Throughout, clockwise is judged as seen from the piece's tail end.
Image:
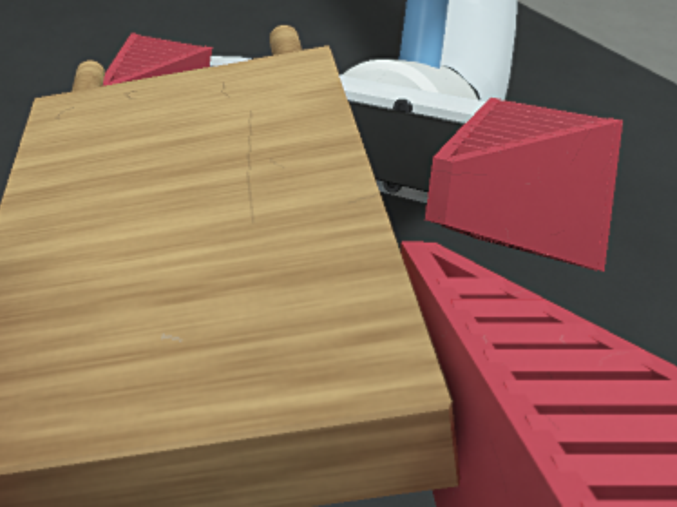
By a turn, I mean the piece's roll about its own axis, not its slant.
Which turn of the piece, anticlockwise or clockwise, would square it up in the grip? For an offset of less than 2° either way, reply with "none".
Clockwise
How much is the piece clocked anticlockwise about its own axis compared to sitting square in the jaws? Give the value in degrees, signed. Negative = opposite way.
+11
